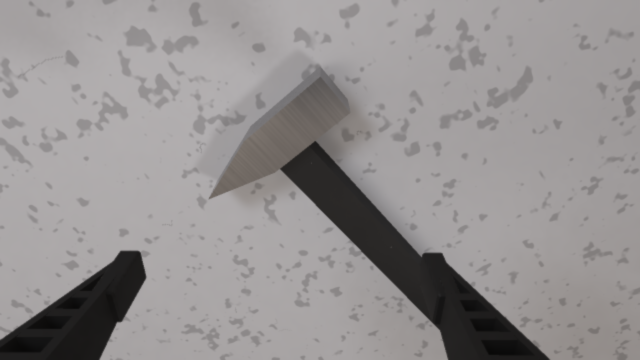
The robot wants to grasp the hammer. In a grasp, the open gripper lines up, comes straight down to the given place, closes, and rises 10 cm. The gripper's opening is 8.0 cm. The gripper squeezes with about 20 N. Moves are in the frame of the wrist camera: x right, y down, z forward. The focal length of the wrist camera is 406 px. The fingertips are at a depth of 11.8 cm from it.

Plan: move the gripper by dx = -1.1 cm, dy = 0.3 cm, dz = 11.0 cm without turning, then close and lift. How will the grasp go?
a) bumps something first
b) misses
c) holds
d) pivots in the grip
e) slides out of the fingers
a
